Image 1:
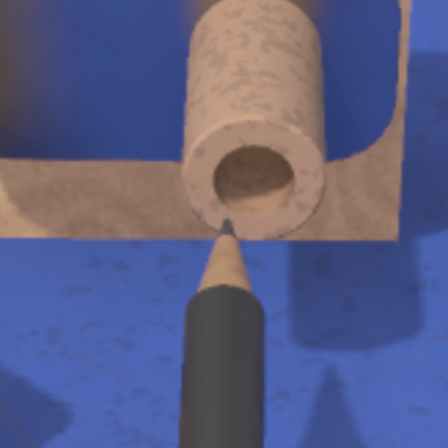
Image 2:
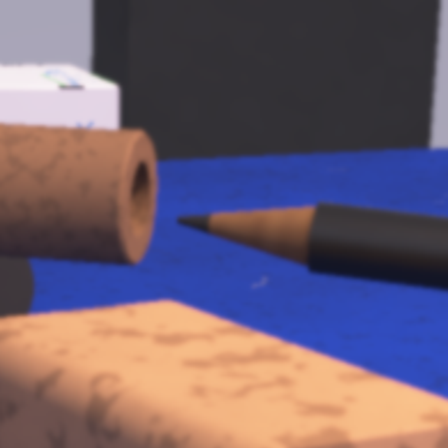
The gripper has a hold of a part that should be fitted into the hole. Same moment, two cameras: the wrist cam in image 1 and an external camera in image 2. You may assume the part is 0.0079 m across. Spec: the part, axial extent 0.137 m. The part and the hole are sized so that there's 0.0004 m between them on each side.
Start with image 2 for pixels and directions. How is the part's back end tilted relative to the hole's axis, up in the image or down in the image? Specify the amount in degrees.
down, 3 degrees

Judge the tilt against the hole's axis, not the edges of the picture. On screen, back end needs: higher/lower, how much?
Higher, 3°

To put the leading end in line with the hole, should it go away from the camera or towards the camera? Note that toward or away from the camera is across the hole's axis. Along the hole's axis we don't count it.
away

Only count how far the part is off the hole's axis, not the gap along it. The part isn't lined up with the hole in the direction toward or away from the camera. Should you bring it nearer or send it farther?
Farther

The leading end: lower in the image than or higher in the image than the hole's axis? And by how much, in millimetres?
lower, 2.0 mm

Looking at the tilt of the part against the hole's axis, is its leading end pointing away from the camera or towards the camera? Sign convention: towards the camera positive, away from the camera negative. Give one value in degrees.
0
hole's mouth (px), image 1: (254, 181)
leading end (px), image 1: (227, 221)
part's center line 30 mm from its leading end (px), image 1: (222, 412)
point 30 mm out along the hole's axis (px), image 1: (252, 351)
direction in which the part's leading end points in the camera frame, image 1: [-0.02, -0.74, 0.67]
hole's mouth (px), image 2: (140, 199)
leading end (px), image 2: (177, 219)
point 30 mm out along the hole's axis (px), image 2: (402, 216)
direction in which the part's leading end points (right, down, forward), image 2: [-0.96, -0.17, 0.24]
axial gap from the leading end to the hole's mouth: 5.2 mm
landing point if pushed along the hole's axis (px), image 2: (133, 216)
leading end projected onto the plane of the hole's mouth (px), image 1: (228, 194)
